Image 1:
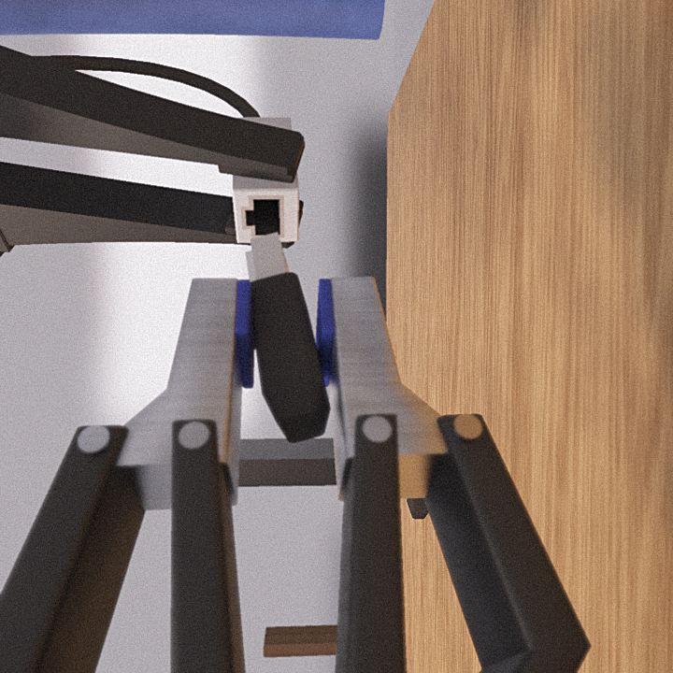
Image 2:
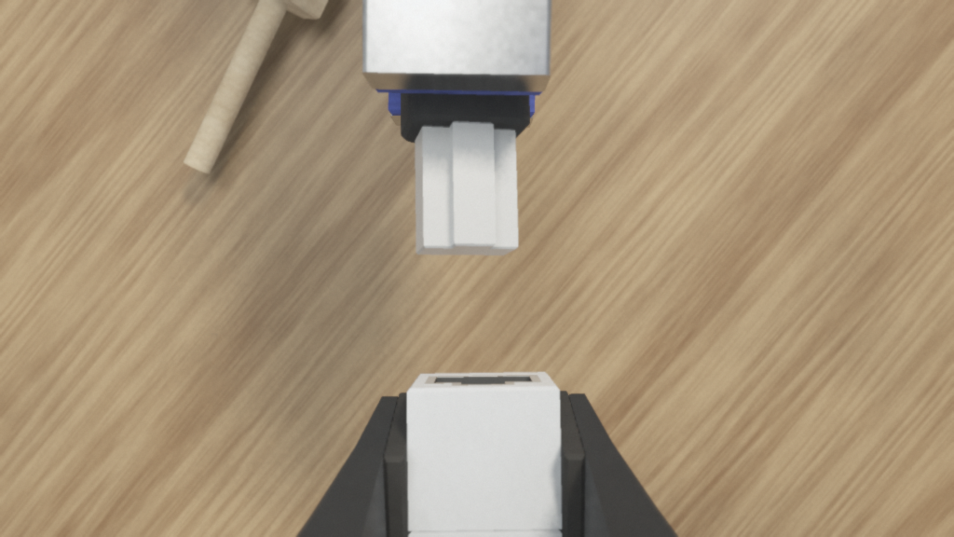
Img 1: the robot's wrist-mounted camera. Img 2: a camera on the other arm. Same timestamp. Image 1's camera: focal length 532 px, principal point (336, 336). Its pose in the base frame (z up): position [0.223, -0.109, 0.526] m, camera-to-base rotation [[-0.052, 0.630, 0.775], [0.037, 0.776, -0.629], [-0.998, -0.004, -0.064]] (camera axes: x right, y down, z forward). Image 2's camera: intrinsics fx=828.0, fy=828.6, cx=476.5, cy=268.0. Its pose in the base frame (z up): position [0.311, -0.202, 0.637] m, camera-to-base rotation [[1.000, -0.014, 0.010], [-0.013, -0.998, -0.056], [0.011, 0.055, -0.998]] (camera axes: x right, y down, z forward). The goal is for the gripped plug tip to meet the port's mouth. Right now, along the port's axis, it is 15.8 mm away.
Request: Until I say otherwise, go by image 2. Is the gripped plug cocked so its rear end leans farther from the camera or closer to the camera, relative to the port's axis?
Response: Farther
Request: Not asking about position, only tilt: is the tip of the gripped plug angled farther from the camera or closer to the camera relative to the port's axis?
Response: Closer
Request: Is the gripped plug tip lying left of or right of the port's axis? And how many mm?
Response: Left, 2 mm
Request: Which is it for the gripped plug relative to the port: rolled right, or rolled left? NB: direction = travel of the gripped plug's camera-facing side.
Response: Right
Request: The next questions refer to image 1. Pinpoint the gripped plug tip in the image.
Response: (269, 253)
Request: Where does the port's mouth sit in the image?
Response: (267, 217)
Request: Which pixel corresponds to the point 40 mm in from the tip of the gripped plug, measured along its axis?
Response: (295, 389)
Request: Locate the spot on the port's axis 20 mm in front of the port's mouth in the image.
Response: (270, 270)
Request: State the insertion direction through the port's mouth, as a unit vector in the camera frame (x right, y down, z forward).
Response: [-0.12, -0.77, 0.62]
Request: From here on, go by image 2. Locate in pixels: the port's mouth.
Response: (483, 379)
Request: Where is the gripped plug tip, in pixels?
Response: (466, 251)
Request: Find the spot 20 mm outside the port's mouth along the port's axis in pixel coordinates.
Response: (480, 217)
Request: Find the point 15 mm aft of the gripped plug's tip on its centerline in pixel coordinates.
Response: (464, 133)
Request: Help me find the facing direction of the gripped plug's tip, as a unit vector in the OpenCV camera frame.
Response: [0.02, 0.99, -0.11]
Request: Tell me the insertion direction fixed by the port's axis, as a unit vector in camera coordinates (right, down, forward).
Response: [0.01, 1.00, -0.02]
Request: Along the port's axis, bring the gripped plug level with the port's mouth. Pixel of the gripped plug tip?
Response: (468, 379)
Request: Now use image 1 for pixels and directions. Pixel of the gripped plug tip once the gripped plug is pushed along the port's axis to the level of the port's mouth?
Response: (267, 211)
